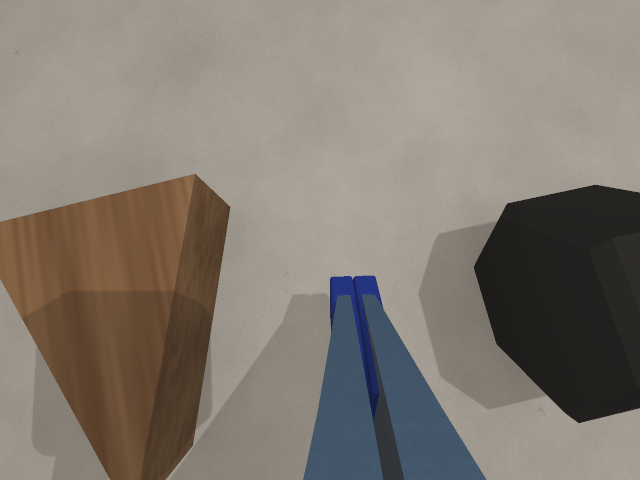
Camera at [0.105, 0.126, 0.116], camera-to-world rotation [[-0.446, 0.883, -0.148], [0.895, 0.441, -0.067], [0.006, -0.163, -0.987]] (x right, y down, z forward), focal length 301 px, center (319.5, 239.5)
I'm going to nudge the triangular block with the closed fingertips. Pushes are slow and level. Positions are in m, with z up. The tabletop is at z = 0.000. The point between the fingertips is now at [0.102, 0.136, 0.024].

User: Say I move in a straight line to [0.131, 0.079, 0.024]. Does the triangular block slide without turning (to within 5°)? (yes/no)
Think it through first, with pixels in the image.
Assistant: The push goes from [351, 294] to [137, 297].
In the image, it goes mostly left.
The center of mass is at [138, 294]. Projected to the push's height, it's at [125, 295].
The push's line passes through the center of mass.
Pushing left, through the center of mass, slides it with almost no turn.
Answer: yes
